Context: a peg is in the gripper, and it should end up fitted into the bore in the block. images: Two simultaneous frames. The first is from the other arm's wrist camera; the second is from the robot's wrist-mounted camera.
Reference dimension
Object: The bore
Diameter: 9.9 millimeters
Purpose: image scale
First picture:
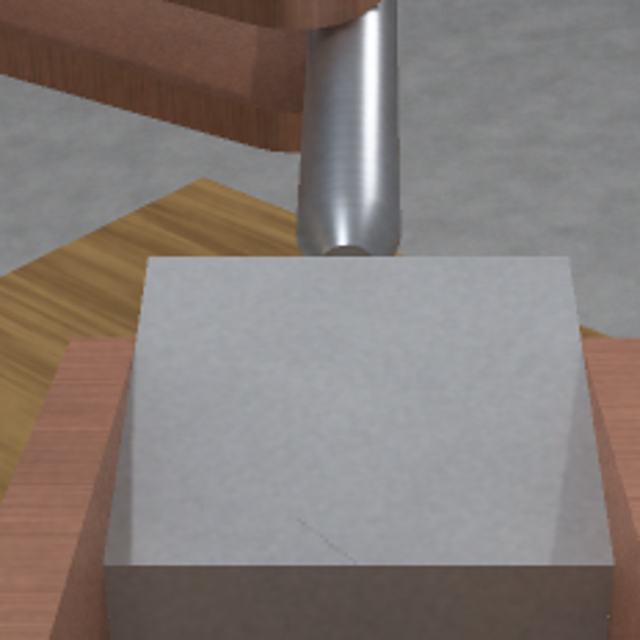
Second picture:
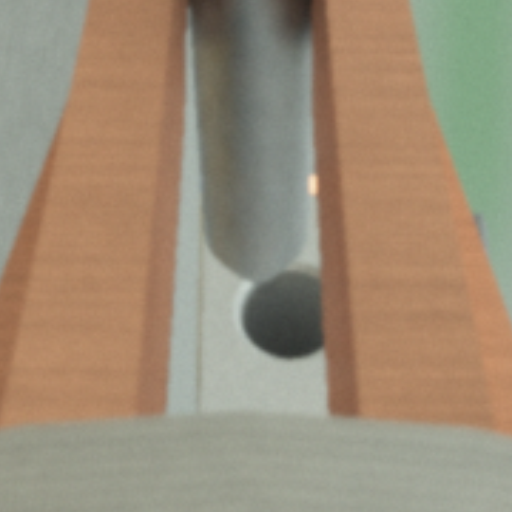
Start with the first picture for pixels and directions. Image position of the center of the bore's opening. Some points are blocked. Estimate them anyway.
x=387, y=354

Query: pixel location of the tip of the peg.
x=347, y=269

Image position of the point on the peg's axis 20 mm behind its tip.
x=350, y=155

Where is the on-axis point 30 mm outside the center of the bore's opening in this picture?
x=383, y=159

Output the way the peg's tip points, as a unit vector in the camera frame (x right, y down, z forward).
[-0.01, 0.62, -0.79]

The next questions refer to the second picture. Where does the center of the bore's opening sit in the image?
x=289, y=310

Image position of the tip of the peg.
x=257, y=258

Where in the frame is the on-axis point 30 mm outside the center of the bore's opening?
x=296, y=156

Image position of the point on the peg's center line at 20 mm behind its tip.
x=254, y=144

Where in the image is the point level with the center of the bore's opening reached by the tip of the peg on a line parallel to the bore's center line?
x=256, y=340

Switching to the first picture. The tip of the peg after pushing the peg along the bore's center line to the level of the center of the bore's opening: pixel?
x=346, y=387

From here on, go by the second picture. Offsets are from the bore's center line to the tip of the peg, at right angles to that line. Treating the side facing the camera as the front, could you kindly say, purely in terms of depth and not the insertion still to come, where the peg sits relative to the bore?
In front of it

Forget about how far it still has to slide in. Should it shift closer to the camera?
No

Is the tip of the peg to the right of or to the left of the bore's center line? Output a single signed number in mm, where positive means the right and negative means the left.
-3.2

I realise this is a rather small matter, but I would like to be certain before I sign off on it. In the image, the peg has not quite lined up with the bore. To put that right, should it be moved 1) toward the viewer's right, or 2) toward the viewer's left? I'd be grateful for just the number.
1

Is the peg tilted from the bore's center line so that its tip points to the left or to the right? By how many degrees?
1° right
